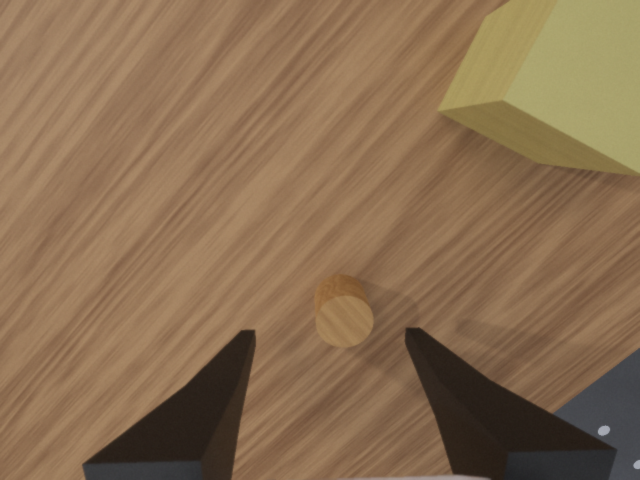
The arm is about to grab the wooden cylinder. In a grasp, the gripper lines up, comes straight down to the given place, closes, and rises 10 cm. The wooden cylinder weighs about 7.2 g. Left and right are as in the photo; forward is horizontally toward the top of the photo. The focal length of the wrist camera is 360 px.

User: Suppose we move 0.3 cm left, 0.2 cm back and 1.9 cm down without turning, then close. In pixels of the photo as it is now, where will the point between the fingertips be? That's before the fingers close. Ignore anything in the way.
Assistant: (322, 316)

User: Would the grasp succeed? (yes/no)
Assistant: yes

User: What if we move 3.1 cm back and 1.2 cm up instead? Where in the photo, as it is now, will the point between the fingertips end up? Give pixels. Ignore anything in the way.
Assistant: (332, 417)

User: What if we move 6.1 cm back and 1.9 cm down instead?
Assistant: (327, 419)

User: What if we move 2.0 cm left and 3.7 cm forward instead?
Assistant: (279, 252)

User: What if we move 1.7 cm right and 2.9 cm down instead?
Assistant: (361, 304)

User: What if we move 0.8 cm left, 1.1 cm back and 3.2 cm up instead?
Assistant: (314, 414)

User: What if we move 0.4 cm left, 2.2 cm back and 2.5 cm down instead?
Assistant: (320, 346)

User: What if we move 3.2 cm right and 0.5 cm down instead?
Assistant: (402, 328)
